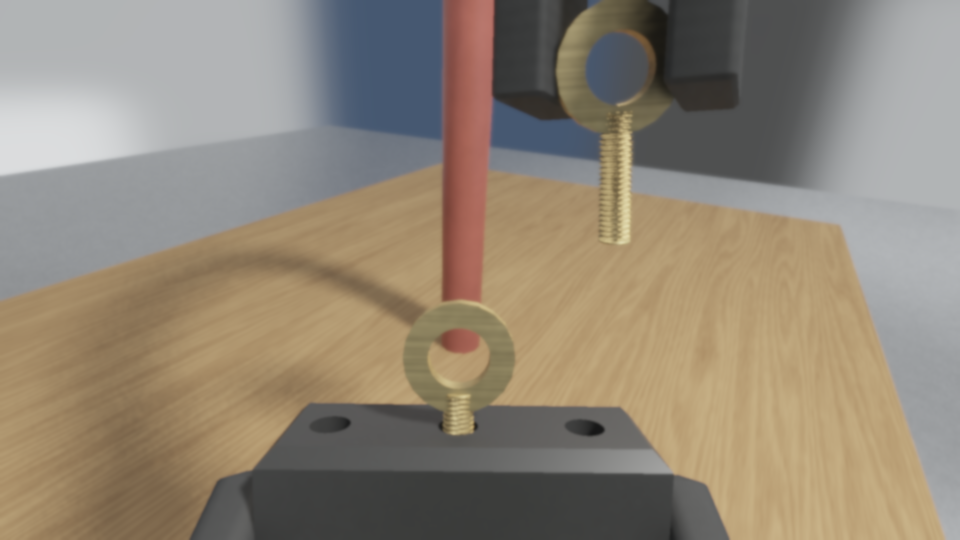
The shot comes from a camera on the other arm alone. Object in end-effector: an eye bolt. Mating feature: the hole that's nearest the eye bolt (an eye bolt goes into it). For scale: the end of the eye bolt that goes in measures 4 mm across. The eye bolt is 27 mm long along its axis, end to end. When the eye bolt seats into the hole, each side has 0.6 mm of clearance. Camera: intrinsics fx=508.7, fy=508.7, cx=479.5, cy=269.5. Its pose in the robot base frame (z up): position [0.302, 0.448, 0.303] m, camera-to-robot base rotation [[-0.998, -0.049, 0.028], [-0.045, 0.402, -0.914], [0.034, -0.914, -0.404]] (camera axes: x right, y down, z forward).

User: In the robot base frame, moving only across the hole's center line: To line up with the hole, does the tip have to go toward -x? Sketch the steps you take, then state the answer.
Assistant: Move to the right ≈ -2.4 mm, along [-0.98, 0.19, 0.08]
Move further from the camera ≈ -0.7 mm, along [-0.21, -0.94, -0.28]
x: -2.4 × -0.98 + -0.7 × -0.21 = 2.5 mm
Answer: no
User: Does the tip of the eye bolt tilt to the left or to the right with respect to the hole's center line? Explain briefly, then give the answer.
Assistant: Tip at (613, 241)
20 mm back along its center line: (617, 68)
If it were straight, that would be at (623, 73)
The difference has a component of 6.3 px to the left
At about 8.98 px/mm, that's 6.3 / 8.98 = 0.7 mm
Its rear end leans asin(0.7 / 20) = 2° that way, so its tip points to the right
Answer: right
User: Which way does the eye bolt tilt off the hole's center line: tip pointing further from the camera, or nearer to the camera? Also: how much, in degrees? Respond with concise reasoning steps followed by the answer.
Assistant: If it were straight, the eye bolt would be seen about 87° from end-on
It's seen about 74° from end-on
Its rear end leans 87 - 74 = 13° nearer to the camera, so its tip points further from the camera
Answer: further, 13°
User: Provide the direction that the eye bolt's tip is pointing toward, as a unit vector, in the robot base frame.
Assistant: [-0.10, 0.09, -0.99]
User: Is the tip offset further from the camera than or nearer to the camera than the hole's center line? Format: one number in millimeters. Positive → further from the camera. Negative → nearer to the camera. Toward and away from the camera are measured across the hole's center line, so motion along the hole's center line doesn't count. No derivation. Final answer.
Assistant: 0.7
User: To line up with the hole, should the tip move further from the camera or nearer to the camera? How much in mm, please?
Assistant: nearer, 0.7 mm
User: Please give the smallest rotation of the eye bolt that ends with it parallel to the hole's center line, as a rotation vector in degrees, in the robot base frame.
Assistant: [11, -4, -2]
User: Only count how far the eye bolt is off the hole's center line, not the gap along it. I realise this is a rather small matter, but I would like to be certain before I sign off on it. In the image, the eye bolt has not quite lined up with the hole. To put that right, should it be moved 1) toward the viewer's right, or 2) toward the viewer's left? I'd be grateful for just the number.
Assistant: 2
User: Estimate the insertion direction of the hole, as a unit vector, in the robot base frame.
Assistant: [-0.02, 0.29, -0.96]
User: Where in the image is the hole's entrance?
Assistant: (584, 427)
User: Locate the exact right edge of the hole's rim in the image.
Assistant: (605, 429)
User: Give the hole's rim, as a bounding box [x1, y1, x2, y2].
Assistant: [564, 419, 604, 436]
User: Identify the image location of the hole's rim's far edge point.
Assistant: (585, 419)
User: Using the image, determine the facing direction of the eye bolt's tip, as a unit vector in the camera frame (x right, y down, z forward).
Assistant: [0.06, 0.95, 0.31]
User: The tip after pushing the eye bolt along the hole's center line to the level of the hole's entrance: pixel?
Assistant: (603, 427)
